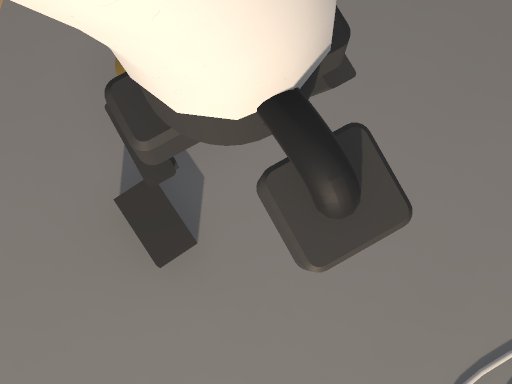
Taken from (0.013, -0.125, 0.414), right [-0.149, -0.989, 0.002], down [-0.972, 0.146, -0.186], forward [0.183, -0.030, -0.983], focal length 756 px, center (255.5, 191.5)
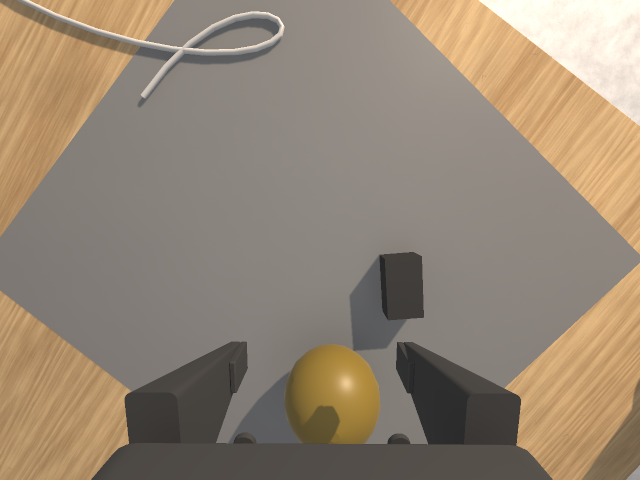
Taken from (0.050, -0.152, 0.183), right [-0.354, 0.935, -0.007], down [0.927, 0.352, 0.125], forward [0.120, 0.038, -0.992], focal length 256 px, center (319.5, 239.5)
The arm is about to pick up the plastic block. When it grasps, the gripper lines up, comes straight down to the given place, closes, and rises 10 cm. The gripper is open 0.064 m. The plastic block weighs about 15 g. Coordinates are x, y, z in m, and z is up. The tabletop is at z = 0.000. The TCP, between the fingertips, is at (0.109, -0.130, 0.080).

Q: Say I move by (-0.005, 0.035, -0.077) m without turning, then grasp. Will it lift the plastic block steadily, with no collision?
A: No

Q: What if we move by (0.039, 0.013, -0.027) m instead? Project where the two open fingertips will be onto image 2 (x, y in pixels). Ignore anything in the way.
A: (260, 396) and (376, 397)

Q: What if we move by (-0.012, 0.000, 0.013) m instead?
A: (248, 346) and (418, 346)

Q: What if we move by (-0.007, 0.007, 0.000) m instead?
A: (268, 345) and (418, 346)

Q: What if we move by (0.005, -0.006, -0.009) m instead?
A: (237, 347) and (374, 348)

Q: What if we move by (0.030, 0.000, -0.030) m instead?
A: (245, 370) and (359, 371)

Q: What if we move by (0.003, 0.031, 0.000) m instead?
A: (313, 384) and (459, 384)

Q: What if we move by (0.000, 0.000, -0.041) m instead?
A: (267, 315) and (376, 315)
